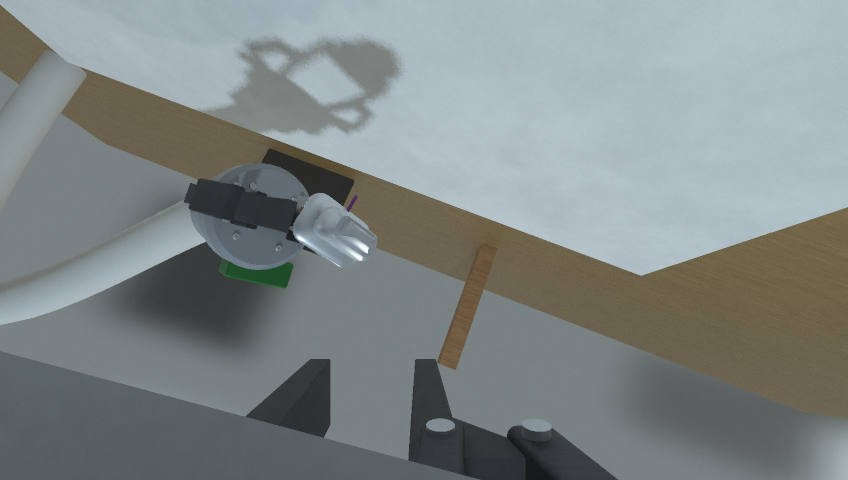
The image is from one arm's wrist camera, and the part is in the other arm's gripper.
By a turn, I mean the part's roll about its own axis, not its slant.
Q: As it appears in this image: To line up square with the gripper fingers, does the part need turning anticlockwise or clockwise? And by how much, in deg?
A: 15 deg anticlockwise
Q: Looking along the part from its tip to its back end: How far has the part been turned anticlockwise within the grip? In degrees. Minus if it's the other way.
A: -15
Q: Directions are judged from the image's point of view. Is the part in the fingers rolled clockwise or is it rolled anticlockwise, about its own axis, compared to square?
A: Clockwise
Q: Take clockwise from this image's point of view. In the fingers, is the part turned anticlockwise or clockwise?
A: Clockwise
